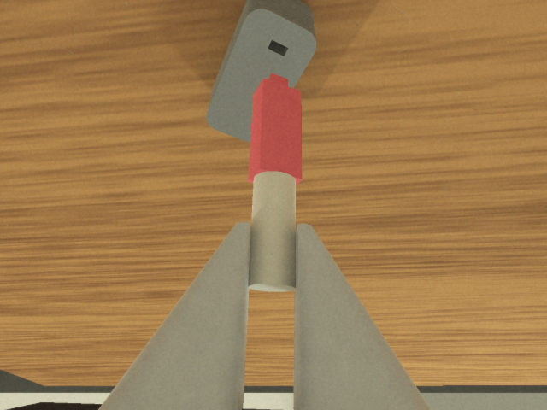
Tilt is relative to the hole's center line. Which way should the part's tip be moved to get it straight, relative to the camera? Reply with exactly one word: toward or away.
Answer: away

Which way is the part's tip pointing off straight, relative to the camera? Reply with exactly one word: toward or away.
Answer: toward

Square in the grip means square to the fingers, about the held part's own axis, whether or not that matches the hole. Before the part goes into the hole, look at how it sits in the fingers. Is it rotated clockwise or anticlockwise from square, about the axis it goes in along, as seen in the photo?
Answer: It's rotated clockwise from square.

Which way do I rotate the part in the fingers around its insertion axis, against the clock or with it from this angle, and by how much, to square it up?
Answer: Against the clock, 25°
